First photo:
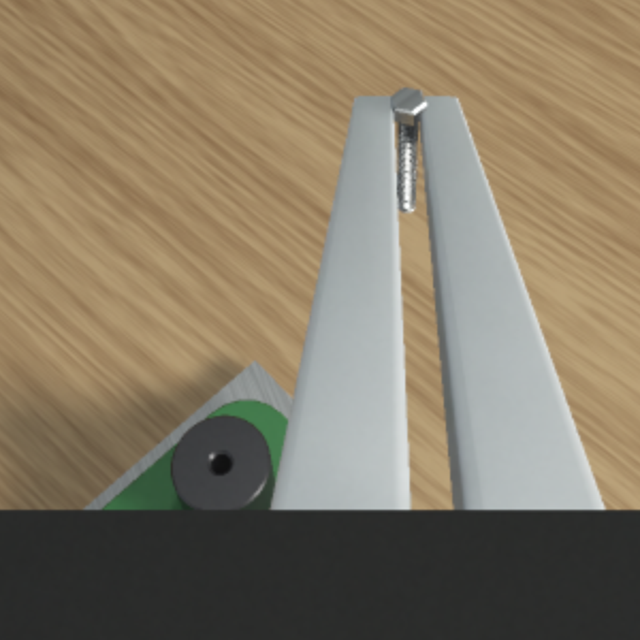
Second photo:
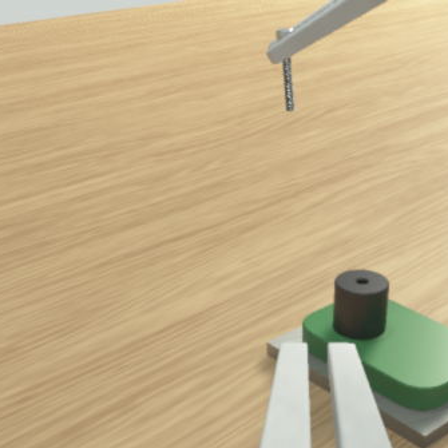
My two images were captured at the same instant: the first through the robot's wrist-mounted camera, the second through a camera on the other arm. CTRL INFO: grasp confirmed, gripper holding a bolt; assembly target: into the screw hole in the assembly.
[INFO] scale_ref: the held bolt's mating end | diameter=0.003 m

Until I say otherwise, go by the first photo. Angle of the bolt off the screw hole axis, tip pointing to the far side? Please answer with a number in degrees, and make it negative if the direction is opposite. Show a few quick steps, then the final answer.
If it were straight, the bolt would be seen about 32° from end-on
It's seen about 37° from end-on
Its upper end leans 37 - 32 = 5° to the far side, so its tip points to the near side
Final answer: -5

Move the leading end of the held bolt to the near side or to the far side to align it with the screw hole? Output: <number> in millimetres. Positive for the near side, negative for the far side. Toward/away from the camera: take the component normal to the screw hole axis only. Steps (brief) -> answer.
The first photo: tip at (406, 206), screw hole at (220, 462)
The second photo: tip at (290, 110), screw hole at (362, 281)
Let g be the gap along the axis, d the offset away from the first photo's camera, and s the offset to the right in the first photo
s ≈ 34.0 mm
In the first photo it looks 27.0 mm out along the axis: 0.36 g + 0.91 d - 0.21 s = 27.0
In the second photo it looks 52.7 mm out along the axis: 0.89 g - 0.09 d + 0.44 s = 52.7
Solving: g = 44.4 mm, d = 19.9 mm
Final answer: 19.9

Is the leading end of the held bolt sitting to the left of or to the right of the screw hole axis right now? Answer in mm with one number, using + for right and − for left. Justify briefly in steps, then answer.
Tip at (406, 206), screw hole at (220, 462)
Gap along the axis ≈ 44.3 mm
Pushed straight in, it lands at (400, 333)
Its miss has a component of 191.5 px right
Scale that way ≈ 5.64 px/mm
Offset = 191.5 / 5.64 = 34.0 mm
Final answer: 34.0
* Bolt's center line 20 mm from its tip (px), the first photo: (408, 121)
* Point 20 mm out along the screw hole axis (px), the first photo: (207, 417)
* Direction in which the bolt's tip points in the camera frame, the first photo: [0.00, 0.69, 0.72]
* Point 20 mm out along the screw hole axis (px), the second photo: (366, 221)
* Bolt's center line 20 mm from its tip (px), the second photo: (285, 45)
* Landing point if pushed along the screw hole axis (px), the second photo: (288, 237)

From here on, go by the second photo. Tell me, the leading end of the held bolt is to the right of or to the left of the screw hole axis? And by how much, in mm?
Left, 24.7 mm

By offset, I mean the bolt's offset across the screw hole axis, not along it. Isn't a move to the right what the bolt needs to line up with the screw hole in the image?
Yes

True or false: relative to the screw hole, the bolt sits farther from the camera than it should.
True

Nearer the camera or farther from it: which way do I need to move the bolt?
Nearer the camera.

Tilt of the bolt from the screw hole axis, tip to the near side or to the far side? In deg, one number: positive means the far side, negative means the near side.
1
